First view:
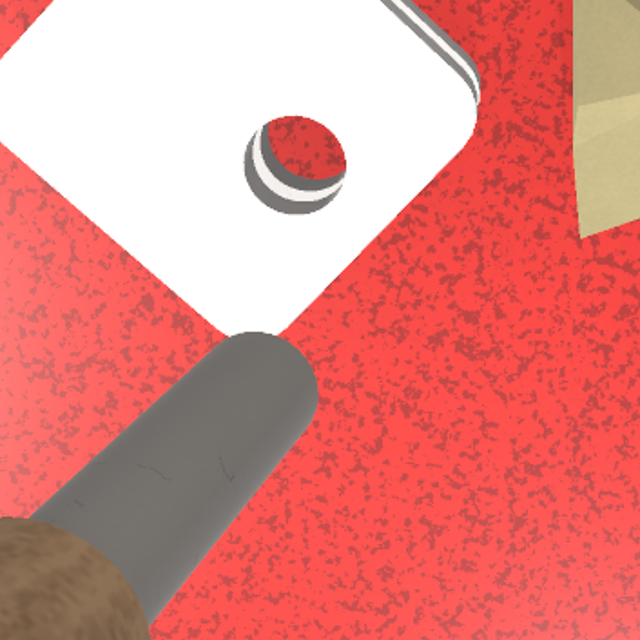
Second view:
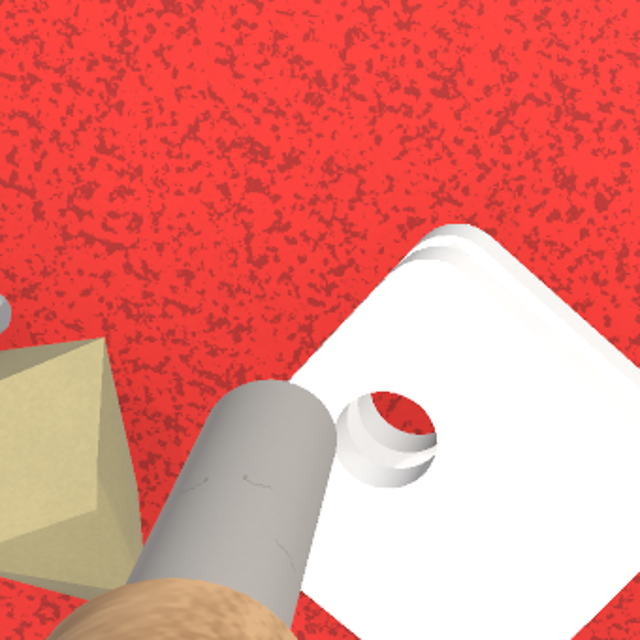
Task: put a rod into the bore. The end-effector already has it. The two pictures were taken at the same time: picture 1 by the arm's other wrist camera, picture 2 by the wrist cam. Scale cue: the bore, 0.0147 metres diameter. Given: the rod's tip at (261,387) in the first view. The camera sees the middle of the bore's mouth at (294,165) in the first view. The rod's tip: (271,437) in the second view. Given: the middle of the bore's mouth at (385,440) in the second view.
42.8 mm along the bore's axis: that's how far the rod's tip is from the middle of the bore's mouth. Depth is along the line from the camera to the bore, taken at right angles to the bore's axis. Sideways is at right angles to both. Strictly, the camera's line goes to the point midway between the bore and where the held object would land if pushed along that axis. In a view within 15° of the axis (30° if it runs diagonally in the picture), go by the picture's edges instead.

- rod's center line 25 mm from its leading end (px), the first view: (179,475)
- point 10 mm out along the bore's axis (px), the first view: (284,182)
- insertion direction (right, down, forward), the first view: [-0.03, -0.23, 0.97]
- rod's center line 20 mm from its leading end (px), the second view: (244,510)
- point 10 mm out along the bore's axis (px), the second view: (367,467)
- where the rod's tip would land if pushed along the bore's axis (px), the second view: (365,327)
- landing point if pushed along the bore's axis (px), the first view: (311,277)
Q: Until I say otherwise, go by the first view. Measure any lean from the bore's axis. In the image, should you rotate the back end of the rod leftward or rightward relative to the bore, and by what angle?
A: Rightward, 9°
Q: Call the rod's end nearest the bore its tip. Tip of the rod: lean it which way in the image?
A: Left
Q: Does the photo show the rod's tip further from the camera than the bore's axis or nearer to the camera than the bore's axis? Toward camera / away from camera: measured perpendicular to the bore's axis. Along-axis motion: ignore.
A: further
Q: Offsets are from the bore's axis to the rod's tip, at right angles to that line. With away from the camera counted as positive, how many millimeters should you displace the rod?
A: -13.9 mm
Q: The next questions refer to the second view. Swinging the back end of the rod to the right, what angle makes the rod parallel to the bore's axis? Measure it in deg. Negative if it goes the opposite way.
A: -10
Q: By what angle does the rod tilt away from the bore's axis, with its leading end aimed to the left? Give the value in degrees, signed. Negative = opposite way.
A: 10
